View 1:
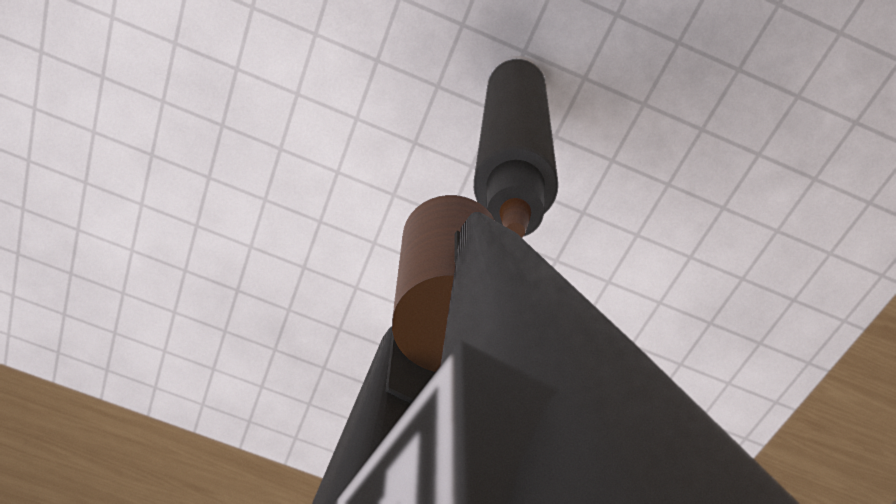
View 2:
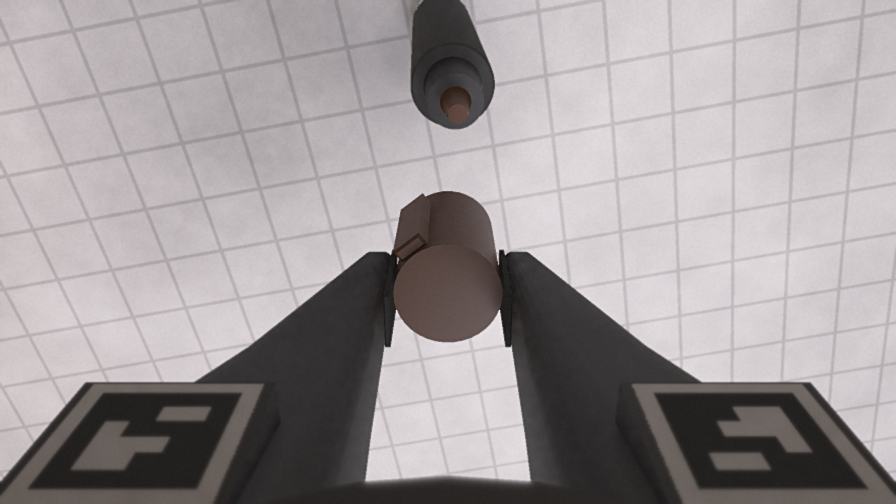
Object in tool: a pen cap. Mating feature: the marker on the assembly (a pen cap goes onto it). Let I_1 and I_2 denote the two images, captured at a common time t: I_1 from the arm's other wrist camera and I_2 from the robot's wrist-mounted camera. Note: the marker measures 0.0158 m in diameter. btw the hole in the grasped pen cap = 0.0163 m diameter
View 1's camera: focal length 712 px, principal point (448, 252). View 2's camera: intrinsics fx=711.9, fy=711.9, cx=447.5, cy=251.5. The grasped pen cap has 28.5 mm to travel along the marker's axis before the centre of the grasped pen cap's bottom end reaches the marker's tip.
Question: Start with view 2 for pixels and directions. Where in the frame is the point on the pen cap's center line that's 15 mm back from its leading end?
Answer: (447, 260)
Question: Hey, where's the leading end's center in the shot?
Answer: (447, 233)
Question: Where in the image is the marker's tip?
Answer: (457, 114)
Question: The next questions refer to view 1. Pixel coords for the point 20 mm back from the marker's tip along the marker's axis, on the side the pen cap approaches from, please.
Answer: (514, 273)
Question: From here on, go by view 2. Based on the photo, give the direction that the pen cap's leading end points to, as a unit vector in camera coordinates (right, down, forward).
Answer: [0.00, -0.38, 0.92]
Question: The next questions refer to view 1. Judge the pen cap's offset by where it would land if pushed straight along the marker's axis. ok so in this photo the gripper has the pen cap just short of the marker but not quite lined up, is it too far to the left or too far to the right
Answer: too far to the left
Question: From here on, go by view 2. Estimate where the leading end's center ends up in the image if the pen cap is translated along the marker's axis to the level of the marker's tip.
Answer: (443, 183)
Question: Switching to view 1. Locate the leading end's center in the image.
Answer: (450, 238)
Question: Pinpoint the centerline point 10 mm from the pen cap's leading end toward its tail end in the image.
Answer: (450, 263)
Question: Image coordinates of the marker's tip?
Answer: (515, 231)
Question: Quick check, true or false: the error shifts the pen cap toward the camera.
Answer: True
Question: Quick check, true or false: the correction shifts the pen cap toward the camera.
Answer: False
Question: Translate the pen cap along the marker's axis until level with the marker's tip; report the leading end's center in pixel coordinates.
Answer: (461, 182)
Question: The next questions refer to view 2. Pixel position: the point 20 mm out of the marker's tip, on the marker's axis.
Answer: (462, 140)
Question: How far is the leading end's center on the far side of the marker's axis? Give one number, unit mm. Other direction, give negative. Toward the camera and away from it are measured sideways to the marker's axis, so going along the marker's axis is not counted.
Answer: 16.9
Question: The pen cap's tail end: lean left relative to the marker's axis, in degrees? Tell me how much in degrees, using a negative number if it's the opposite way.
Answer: 1.6
